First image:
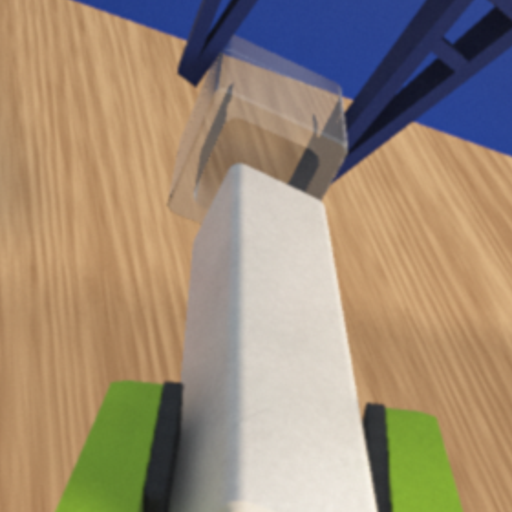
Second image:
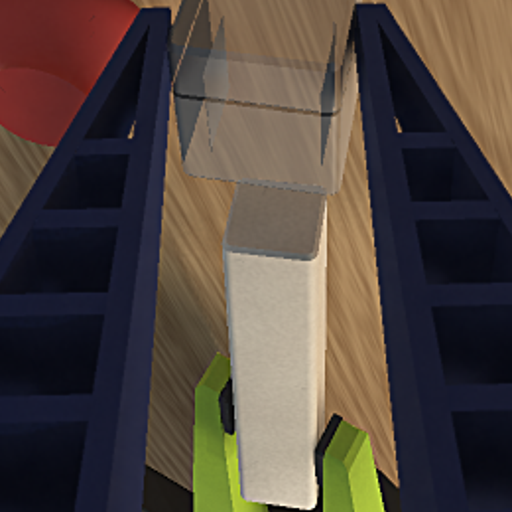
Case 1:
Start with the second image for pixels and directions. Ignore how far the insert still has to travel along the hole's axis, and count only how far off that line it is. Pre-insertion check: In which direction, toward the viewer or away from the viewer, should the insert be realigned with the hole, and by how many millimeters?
Away from the viewer, 1.8 mm
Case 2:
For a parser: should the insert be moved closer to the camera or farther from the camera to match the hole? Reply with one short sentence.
It should be moved farther from the camera.
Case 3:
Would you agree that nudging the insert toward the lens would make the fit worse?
Yes
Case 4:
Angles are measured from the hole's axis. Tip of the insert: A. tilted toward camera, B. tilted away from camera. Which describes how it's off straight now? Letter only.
B
